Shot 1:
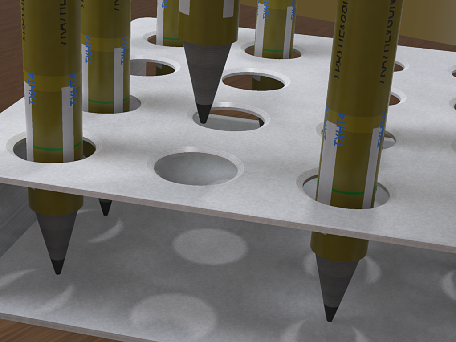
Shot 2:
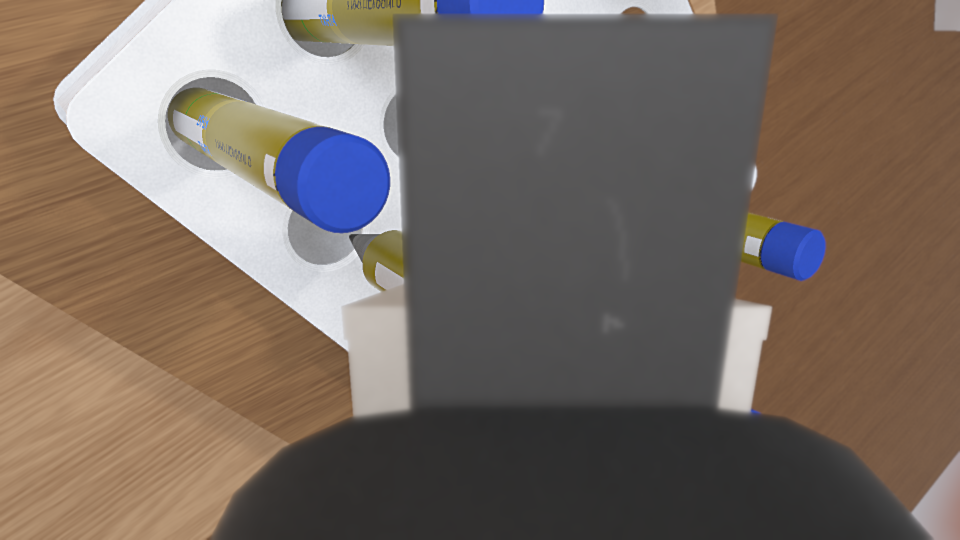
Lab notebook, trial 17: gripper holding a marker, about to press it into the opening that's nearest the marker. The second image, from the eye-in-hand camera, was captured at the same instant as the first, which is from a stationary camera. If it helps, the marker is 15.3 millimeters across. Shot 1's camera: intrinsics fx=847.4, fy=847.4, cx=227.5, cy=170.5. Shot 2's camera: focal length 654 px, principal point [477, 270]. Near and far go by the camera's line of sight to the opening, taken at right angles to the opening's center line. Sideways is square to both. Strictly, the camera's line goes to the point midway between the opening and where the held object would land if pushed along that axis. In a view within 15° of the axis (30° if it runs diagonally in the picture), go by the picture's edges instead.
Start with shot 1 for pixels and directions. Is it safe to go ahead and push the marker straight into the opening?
Yes. It's lined up and straight, so slide it straight in.

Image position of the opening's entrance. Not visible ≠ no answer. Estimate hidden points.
[195, 164]

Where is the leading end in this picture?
[203, 122]

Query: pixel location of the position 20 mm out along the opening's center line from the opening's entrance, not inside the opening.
[199, 93]

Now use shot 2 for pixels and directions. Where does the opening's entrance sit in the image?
[328, 227]

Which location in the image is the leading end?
[351, 236]

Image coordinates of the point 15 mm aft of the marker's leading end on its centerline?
[376, 251]

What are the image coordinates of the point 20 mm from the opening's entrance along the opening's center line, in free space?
[358, 246]

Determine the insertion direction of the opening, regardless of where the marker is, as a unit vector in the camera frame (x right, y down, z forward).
[-0.57, -0.29, 0.77]

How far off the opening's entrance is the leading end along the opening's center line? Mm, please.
11.7 mm

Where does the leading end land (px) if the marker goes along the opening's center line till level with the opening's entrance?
[334, 226]

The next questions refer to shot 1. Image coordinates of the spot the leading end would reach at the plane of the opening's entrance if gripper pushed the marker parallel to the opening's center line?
[201, 163]
